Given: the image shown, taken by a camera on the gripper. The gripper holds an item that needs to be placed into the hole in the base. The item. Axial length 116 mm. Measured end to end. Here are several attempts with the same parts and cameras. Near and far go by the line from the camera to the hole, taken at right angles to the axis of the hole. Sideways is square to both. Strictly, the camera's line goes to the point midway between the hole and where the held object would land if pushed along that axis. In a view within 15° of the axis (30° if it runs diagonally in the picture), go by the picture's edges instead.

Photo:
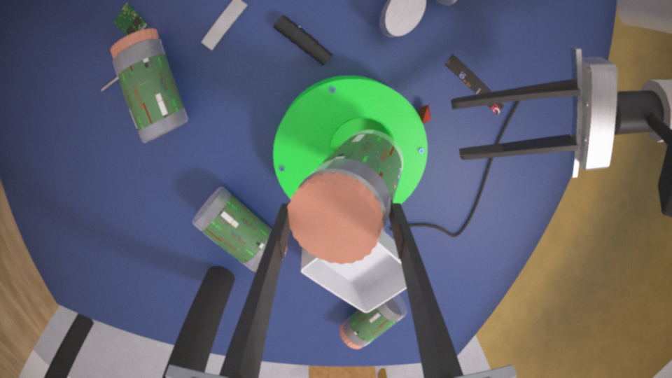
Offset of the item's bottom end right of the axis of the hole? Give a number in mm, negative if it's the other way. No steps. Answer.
4
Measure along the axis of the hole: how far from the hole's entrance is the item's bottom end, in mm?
Hard to tell from this far: roughly 18 to 48 mm. A closer look would settle it.

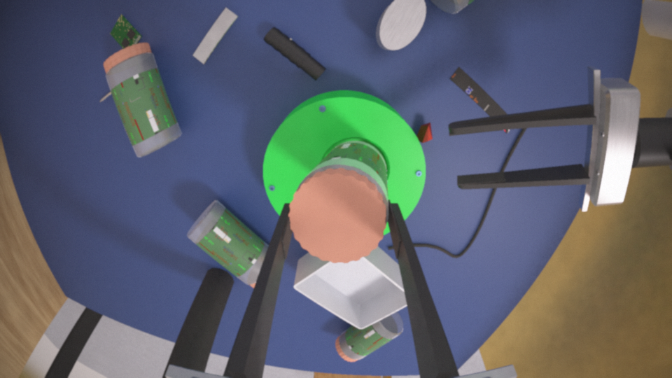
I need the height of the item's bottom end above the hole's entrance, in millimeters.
7

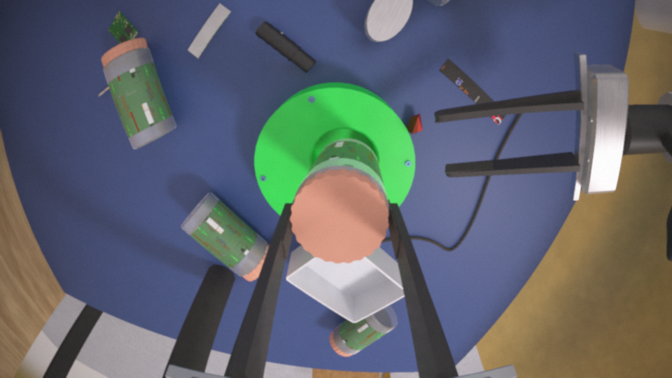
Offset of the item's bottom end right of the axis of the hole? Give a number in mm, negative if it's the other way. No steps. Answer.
2
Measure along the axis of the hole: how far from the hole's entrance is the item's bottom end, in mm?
Hard to tell from this far: roughly 0 to 28 mm. A closer look would settle it.

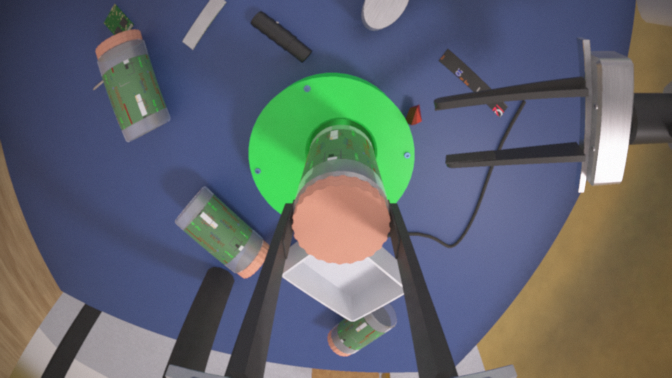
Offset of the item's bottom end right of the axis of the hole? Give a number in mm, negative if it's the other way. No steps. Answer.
0
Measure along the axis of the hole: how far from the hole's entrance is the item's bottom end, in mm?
Hard to tell from this far: roughly 0 to 21 mm. A closer look would settle it.

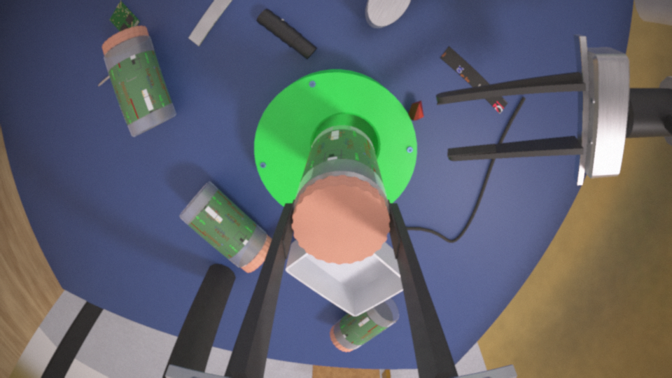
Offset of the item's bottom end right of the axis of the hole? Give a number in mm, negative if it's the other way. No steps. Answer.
-3
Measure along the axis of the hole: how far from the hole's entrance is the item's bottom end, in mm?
Hard to tell from this far: roughly 0 to 29 mm. A closer look would settle it.

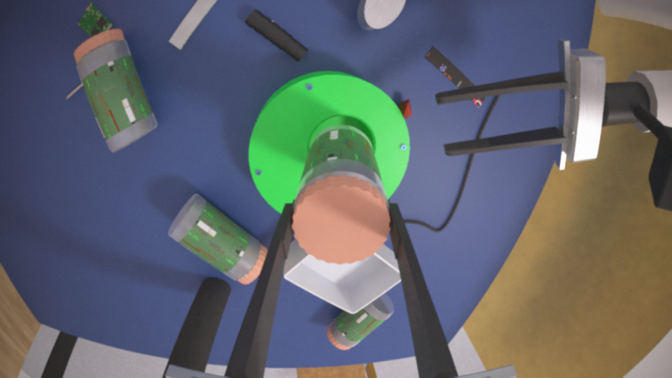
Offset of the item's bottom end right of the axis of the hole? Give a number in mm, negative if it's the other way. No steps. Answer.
-4
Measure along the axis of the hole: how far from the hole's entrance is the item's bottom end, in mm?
Hard to tell from this far: roughly 1 to 30 mm. A closer look would settle it.

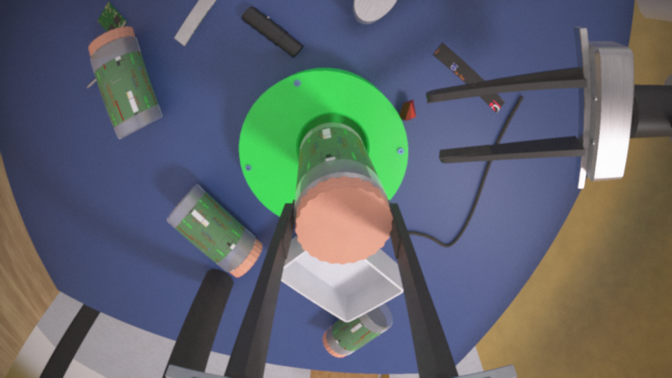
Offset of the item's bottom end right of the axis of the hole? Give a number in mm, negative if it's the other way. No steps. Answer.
0
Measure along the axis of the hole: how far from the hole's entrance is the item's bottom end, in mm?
Hard to tell from this far: roughly 0 to 17 mm. A closer look would settle it.

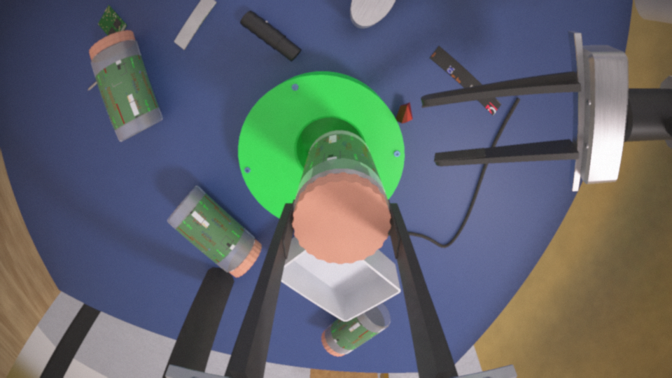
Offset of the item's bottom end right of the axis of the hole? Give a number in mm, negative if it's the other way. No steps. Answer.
9
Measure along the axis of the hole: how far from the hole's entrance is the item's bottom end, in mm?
Hard to tell from this far: roughly 0 to 20 mm. A closer look would settle it.
